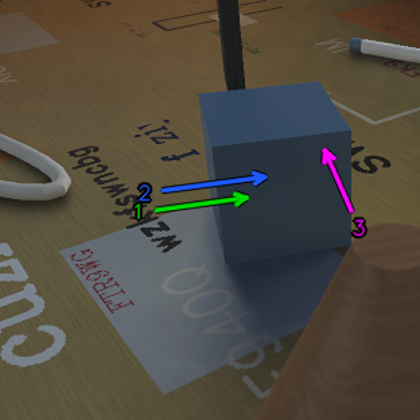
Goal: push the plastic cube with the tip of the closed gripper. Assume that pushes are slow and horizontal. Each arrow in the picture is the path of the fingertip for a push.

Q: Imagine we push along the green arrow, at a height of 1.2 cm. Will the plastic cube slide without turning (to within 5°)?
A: Yes.
